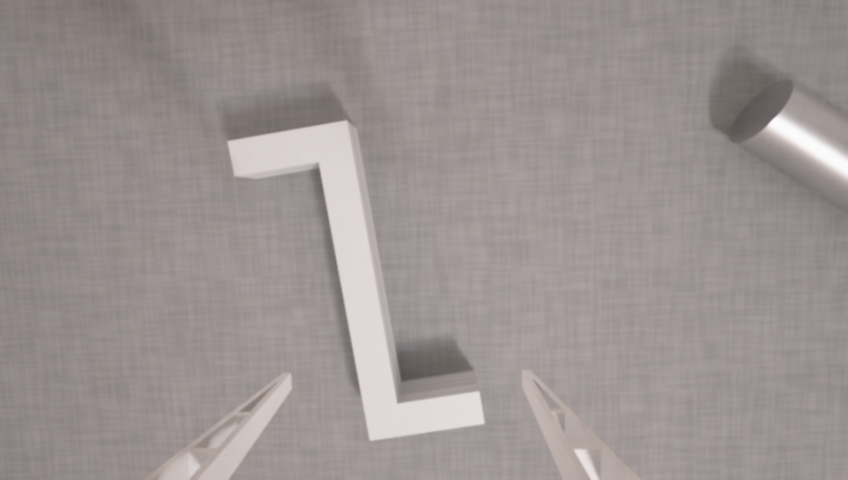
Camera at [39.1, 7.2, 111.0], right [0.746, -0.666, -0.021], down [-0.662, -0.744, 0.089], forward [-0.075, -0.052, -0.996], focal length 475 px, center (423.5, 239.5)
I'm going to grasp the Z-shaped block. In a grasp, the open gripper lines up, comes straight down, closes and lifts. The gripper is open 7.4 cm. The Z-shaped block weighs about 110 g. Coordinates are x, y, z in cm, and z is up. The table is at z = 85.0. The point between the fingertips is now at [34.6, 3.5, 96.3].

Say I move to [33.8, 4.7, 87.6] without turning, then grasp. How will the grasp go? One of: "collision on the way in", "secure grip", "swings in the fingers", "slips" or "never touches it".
secure grip

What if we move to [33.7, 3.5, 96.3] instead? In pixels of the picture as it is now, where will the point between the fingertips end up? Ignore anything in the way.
[385, 397]

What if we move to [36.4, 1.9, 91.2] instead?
[468, 333]

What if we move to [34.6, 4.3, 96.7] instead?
[387, 364]

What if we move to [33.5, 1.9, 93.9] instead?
[416, 404]

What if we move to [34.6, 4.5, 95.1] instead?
[389, 345]

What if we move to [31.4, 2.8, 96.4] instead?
[349, 457]

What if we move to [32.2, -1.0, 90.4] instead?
[441, 436]

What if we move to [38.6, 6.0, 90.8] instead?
[444, 226]
